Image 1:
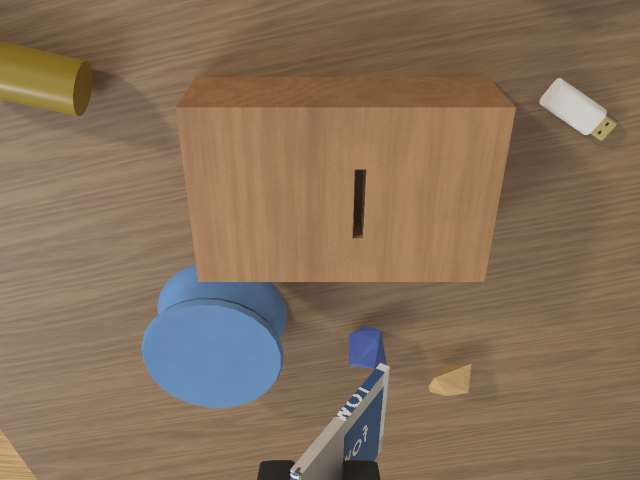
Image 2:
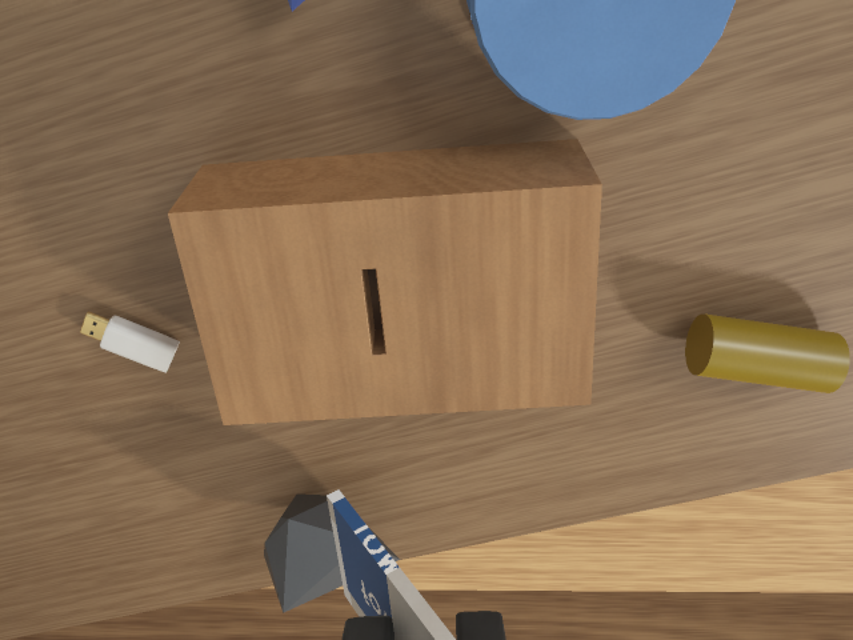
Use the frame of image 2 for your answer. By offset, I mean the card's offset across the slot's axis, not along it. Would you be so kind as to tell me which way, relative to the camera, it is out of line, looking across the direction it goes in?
Toward the camera
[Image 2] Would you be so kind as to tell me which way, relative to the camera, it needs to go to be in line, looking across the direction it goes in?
Away from the camera
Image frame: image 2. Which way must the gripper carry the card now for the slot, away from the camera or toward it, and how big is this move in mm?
Away from the camera, 5.6 mm.
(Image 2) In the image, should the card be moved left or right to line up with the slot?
Right
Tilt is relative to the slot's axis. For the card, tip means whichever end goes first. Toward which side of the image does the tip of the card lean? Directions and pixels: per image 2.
Left
